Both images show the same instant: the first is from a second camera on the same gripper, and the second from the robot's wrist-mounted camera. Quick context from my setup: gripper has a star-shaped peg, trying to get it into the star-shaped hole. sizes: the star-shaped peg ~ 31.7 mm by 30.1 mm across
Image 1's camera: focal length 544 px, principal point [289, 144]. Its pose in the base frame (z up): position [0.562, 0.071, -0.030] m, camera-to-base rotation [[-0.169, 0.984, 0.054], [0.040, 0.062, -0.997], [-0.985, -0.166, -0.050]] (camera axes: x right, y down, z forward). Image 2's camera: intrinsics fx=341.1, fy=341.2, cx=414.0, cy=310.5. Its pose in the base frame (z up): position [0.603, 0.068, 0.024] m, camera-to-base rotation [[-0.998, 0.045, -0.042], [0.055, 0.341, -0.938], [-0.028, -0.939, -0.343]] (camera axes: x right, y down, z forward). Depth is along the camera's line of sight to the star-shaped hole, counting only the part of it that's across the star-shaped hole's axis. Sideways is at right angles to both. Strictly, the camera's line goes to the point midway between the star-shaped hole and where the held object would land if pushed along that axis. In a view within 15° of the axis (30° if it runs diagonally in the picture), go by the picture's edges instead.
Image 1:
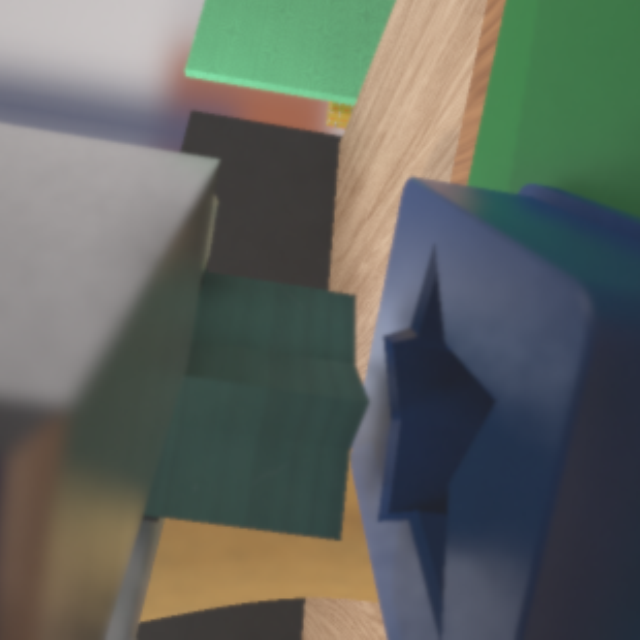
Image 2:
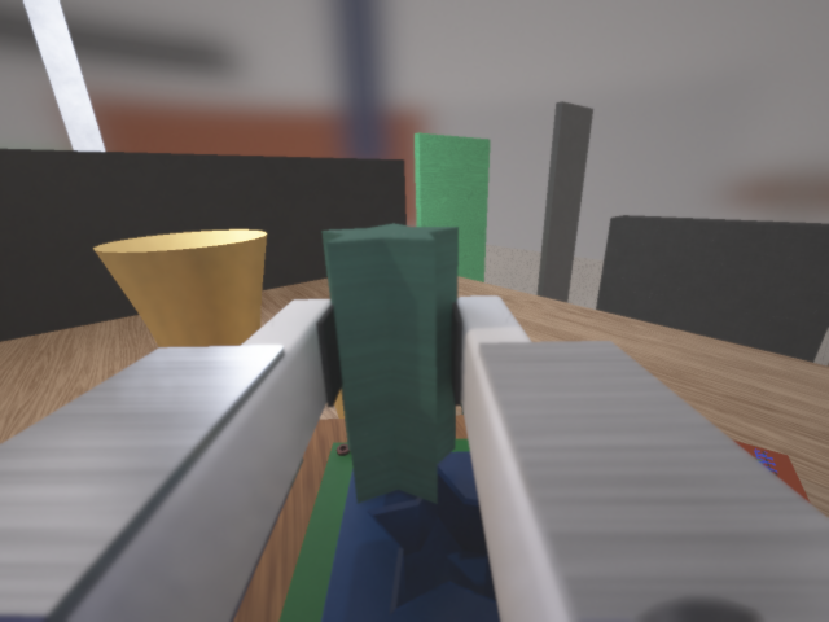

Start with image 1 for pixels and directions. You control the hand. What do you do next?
Shift the star-shaped peg 20 mm towards the camera. Then slide it straight in.
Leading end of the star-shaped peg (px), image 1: [342, 407]
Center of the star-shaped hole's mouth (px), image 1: [418, 414]
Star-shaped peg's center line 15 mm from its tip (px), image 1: [243, 393]
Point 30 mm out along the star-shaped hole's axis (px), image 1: [165, 377]
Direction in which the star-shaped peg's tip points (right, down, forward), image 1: [0.98, 0.17, 0.05]
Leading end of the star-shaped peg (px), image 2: [400, 461]
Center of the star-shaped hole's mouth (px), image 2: [444, 531]
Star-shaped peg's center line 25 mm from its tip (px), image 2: [396, 384]
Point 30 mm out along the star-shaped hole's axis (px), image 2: [444, 428]
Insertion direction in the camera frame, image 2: [0.03, 0.94, 0.34]
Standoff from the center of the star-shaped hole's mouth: 5 mm
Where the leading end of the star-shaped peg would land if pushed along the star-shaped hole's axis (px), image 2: [401, 475]
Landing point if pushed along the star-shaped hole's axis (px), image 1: [374, 412]
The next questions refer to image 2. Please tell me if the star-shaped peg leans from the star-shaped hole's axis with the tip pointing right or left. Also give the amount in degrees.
0°
